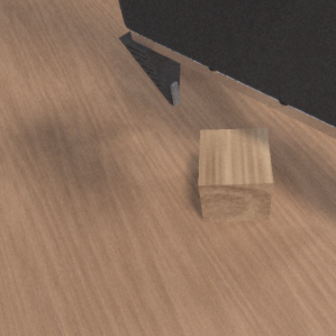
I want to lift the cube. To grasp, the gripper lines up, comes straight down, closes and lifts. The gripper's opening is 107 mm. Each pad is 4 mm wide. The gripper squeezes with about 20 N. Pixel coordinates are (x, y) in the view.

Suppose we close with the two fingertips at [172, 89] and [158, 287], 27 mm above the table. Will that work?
No
